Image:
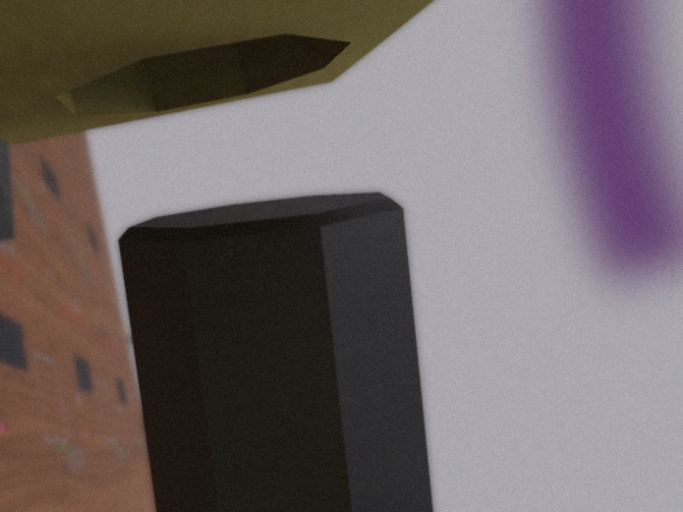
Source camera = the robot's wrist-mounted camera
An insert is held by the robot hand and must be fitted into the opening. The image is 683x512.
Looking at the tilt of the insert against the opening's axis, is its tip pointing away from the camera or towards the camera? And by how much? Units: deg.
3° towards

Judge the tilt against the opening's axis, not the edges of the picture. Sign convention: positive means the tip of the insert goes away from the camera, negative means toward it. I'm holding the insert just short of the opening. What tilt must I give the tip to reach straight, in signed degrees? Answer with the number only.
3

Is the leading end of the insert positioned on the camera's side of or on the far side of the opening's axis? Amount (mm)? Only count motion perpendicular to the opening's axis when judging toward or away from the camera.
0.2 mm to the far side

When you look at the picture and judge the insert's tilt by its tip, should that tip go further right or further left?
The tip should go further left.

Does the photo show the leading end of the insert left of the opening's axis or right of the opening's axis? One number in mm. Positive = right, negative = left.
3.1

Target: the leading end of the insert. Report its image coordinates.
(263, 207)

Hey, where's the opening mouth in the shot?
(207, 80)

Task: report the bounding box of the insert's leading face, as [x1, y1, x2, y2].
[133, 192, 389, 227]

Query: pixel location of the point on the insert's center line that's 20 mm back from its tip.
(282, 368)

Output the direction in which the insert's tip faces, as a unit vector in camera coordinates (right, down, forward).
[-0.11, -0.99, -0.09]

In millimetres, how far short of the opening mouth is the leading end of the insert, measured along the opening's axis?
16.2 mm

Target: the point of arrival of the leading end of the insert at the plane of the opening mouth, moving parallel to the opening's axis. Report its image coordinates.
(233, 75)
